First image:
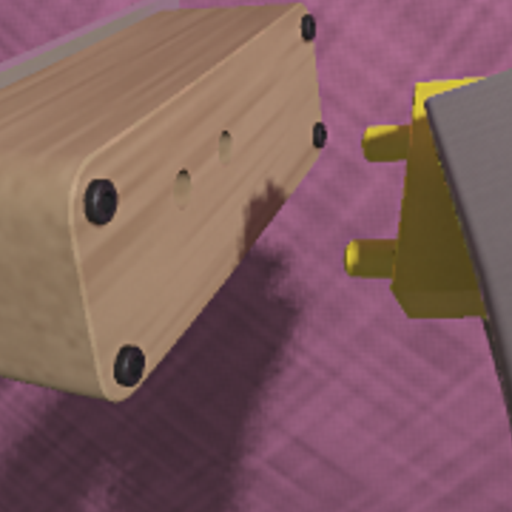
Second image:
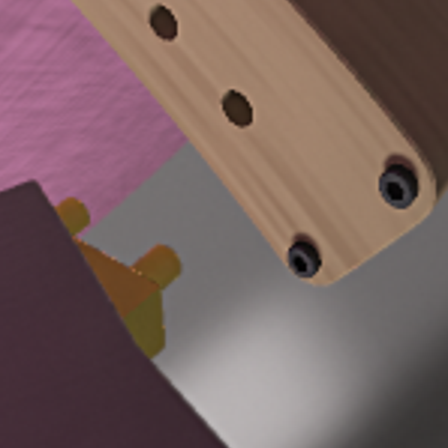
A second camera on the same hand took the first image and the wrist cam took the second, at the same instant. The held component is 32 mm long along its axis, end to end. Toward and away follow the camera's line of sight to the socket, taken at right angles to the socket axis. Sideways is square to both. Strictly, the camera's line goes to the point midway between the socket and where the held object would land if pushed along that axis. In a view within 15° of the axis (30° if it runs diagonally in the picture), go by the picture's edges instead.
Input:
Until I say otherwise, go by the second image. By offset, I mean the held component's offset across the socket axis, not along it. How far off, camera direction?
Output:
1 mm too close to the camera.

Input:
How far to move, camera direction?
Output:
1 mm away from the camera.

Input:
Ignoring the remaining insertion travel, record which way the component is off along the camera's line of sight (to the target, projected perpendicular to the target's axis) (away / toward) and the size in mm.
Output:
Toward, 1 mm

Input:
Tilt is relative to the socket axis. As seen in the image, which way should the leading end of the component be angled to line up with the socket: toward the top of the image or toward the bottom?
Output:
bottom

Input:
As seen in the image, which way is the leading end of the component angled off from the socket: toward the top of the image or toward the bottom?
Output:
top

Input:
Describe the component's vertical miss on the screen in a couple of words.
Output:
Too far down

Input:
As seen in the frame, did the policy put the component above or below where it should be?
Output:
Below

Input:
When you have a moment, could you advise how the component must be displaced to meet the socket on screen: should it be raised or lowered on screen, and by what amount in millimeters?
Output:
Raised, 12 mm

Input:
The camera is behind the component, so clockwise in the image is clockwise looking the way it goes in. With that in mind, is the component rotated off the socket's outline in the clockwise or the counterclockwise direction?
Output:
It's rotated off in the counterclockwise direction.

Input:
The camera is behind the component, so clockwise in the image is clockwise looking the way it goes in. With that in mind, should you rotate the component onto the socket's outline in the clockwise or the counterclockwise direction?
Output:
Rotate it in the clockwise direction.

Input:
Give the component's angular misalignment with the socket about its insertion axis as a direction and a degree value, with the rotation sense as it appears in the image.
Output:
anticlockwise 39 deg
